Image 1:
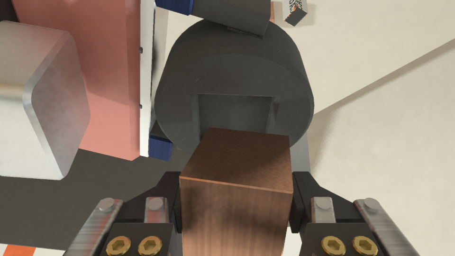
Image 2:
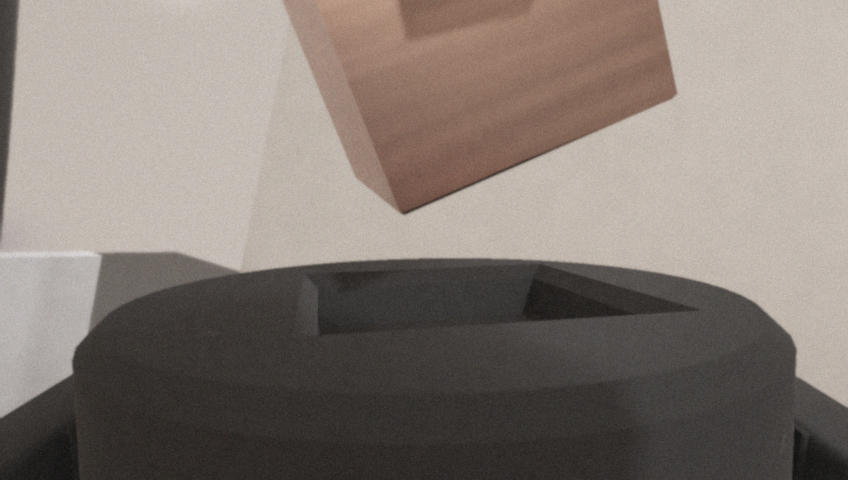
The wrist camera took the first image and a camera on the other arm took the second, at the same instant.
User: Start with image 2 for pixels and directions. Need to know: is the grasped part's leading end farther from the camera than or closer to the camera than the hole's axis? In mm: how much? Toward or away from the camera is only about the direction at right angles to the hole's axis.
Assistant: farther, 7.2 mm

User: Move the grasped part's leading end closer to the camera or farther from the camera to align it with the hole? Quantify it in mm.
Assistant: closer, 7.2 mm

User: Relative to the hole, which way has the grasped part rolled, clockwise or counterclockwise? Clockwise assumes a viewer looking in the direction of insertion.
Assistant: counterclockwise

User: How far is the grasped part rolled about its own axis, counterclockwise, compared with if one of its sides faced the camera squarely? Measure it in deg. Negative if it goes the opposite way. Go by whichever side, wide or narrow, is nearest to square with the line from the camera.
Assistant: 19

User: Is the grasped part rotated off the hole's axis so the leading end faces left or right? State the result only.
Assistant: right

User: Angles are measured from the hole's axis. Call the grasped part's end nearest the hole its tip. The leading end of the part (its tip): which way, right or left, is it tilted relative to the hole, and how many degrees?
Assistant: Right, 18°

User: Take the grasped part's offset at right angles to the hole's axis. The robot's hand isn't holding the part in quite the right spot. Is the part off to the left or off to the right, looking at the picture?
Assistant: It's off to the right.

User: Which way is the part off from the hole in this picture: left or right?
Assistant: right

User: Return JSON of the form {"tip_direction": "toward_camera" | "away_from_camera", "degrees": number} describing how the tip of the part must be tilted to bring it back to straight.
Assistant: {"tip_direction": "toward_camera", "degrees": 16}

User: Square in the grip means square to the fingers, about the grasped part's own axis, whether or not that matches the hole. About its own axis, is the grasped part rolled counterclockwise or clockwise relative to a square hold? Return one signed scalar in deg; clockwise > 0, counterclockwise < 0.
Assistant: 2
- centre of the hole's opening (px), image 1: (233, 126)
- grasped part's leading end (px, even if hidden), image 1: (245, 165)
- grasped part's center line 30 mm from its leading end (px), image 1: (235, 211)
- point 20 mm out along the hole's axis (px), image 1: (233, 160)
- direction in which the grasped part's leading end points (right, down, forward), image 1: [0.18, -0.40, 0.90]
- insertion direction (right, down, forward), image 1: [0.03, -0.72, 0.69]
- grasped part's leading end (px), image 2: (487, 146)
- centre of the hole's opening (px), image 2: (458, 287)
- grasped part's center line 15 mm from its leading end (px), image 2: (450, 34)
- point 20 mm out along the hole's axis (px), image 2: (456, 124)
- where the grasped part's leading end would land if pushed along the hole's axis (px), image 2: (488, 279)
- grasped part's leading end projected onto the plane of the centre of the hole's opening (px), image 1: (244, 134)

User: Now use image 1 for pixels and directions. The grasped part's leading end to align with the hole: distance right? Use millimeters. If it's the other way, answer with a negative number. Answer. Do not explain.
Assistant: -5.3

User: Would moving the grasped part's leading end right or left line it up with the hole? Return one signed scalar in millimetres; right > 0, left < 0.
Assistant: -5.3
